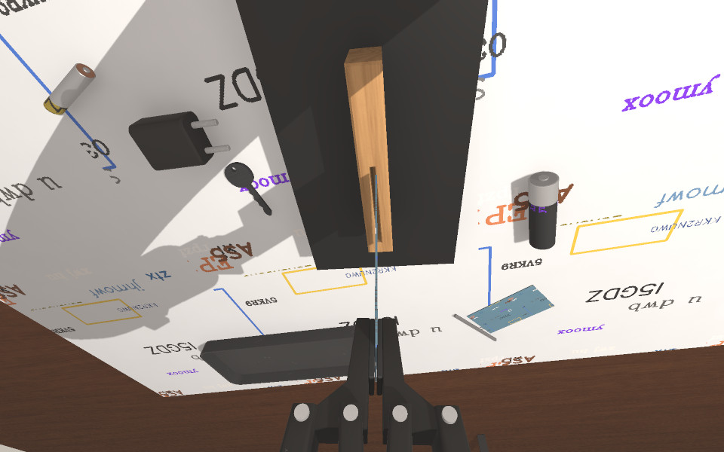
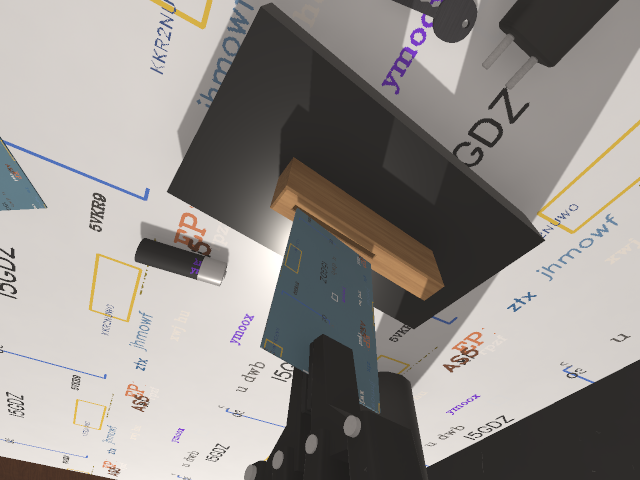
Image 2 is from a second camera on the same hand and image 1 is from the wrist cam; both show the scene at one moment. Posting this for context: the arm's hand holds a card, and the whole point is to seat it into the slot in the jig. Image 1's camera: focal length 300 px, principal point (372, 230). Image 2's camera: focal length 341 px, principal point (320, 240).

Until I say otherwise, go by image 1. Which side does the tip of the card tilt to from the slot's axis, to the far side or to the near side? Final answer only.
Near side
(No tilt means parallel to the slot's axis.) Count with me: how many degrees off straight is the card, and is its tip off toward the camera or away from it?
3 degrees, toward the camera.
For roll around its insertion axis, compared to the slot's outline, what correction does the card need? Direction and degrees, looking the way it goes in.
Counterclockwise 5°
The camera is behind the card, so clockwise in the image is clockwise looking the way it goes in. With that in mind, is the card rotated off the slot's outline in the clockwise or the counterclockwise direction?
It's rotated off in the clockwise direction.
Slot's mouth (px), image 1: (376, 208)
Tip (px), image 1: (376, 213)
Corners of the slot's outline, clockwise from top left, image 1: (369, 167), (374, 167), (381, 242), (376, 242)
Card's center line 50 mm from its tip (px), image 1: (375, 280)
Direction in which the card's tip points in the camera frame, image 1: [0.01, -0.68, 0.73]
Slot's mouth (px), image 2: (335, 233)
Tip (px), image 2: (335, 237)
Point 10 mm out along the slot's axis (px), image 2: (335, 244)
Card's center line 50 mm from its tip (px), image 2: (330, 305)
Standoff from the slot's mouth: 4.1 mm
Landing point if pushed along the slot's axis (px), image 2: (335, 233)
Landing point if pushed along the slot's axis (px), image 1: (376, 209)
